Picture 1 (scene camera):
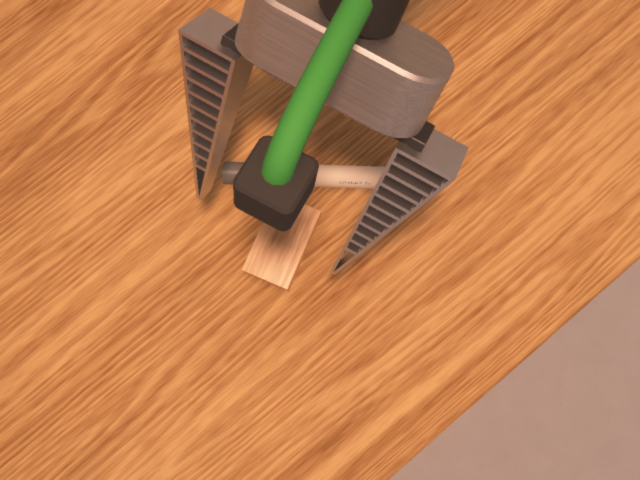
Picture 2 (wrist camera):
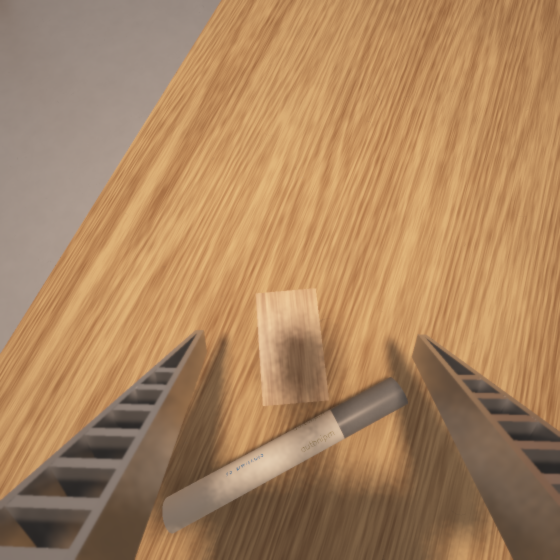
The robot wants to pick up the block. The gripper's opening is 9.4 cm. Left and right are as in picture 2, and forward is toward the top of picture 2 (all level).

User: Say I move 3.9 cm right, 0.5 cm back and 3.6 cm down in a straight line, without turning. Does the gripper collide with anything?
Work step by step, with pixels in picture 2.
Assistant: Path of the gripper's tip: [308, 343] to [372, 353]
Height above the table: 5.1 cm to 1.5 cm
After 3.1 cm, a finger hits the block at [259, 347].
Answer: Yes.
